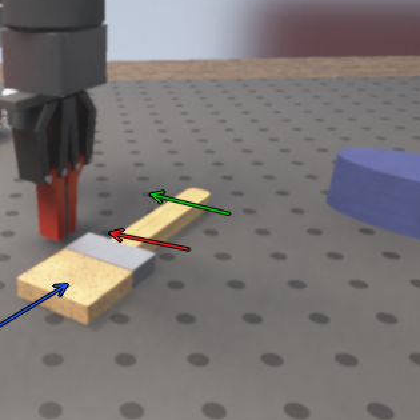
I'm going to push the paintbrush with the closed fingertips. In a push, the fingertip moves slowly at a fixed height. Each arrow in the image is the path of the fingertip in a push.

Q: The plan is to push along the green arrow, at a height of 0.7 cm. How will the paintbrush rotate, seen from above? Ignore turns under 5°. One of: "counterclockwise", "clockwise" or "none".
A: counterclockwise
